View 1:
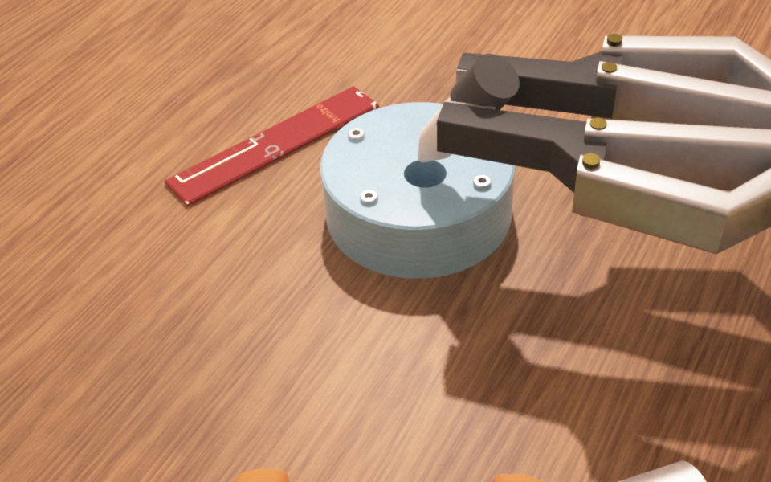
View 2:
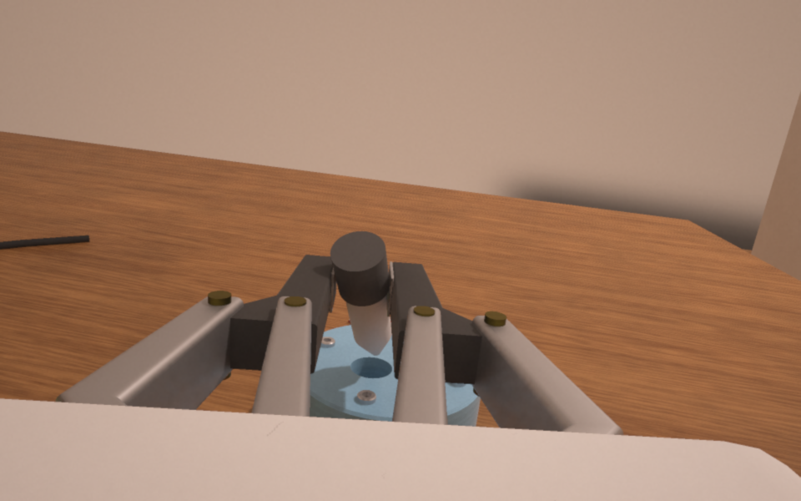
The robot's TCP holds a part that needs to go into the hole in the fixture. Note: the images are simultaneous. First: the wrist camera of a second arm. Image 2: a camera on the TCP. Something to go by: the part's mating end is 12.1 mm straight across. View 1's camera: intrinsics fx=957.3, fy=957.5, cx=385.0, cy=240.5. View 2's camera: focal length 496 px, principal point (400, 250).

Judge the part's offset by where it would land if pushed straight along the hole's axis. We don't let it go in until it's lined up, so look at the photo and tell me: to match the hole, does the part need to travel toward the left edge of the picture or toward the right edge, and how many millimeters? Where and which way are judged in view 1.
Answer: Toward the right edge, 0.9 mm

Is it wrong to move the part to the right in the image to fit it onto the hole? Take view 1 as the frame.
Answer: No

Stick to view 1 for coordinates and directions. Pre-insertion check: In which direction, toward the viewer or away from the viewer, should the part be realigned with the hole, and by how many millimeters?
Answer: Toward the viewer, 1.3 mm

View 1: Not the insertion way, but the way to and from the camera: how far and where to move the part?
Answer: 1.3 mm closer to the camera

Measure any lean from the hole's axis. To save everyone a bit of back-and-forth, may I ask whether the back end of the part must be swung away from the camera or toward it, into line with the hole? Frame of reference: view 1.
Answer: Away

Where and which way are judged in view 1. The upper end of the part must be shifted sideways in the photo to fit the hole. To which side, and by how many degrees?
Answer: Left, 26°

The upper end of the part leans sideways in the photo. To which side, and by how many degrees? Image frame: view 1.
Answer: Right, 26°

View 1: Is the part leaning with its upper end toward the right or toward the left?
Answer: Its upper end is leaning toward the right.
